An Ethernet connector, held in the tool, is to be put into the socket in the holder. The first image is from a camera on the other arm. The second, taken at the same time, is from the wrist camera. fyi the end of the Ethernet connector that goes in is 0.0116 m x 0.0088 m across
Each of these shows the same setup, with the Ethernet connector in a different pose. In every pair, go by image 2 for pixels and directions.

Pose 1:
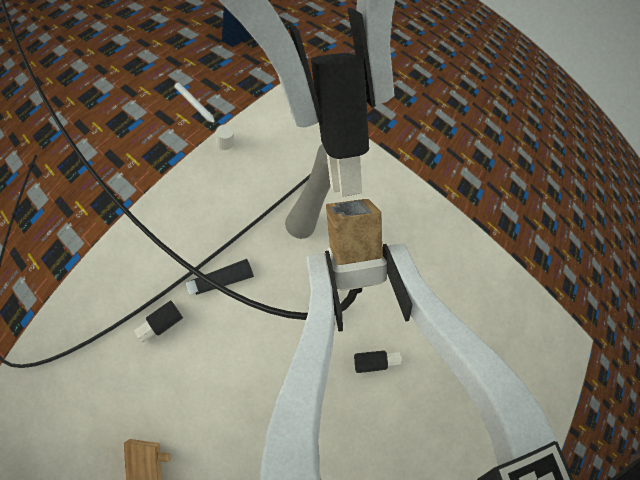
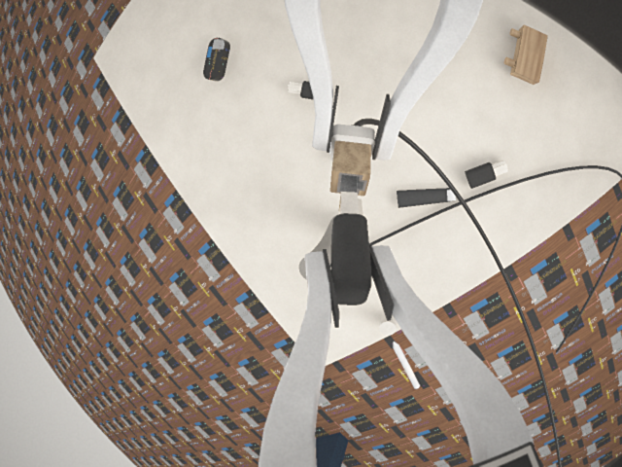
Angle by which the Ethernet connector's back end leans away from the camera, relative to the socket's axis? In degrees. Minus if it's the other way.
-16
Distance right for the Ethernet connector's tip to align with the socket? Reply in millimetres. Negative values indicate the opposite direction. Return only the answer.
0.1
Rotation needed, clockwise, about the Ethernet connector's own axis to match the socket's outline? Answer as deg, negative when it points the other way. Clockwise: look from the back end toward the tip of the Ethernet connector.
0
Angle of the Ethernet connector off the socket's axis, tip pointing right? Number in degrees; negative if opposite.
-5
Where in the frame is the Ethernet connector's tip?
(347, 202)
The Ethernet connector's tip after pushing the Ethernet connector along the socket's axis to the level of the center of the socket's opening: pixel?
(348, 189)

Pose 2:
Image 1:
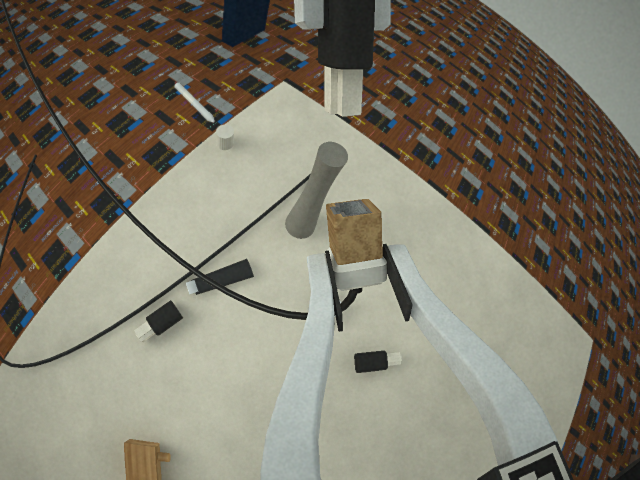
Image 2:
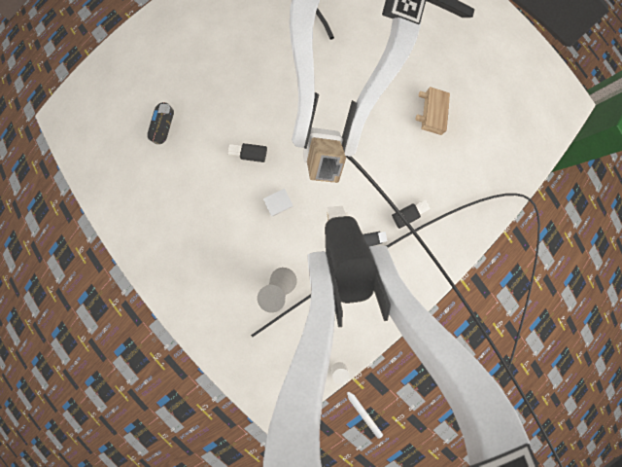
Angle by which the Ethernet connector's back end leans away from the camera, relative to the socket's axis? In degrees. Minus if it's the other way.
-14
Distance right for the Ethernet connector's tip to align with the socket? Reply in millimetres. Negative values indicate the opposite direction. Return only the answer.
2.2
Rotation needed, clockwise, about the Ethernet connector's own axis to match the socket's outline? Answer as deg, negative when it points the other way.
13
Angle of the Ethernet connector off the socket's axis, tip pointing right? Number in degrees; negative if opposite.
-3
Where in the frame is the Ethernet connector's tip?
(334, 218)
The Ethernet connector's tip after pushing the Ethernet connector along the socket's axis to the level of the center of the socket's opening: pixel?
(324, 175)

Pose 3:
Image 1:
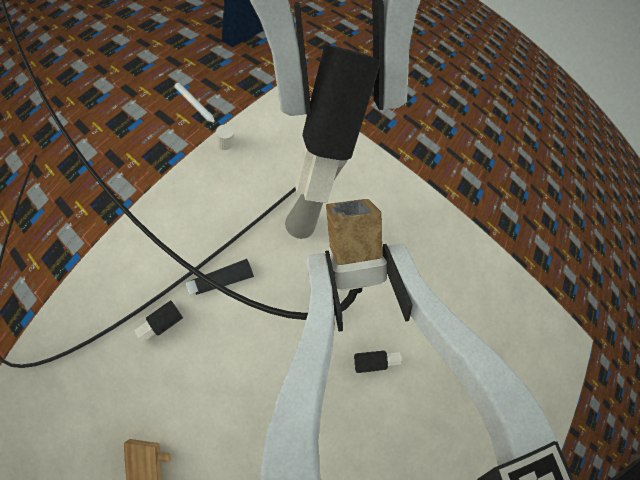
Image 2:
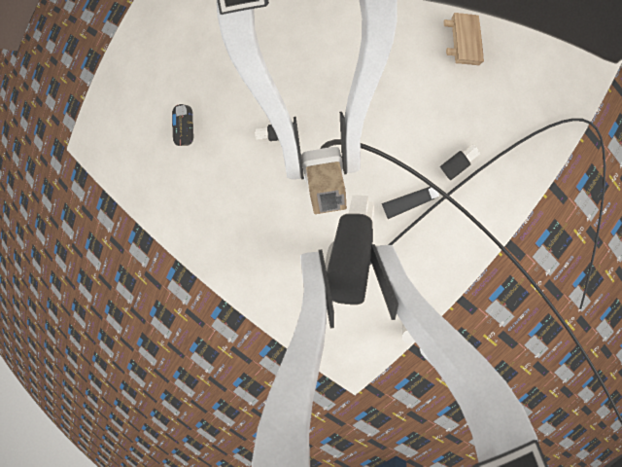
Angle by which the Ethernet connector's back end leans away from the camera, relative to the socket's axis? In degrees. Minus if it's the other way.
-16
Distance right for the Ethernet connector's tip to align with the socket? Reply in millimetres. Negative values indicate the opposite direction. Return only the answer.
-13.1
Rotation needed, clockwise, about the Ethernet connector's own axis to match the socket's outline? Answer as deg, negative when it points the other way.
1
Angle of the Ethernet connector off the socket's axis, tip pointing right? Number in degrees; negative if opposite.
16
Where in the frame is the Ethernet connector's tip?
(360, 205)
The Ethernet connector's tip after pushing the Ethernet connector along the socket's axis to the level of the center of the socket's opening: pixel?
(357, 190)
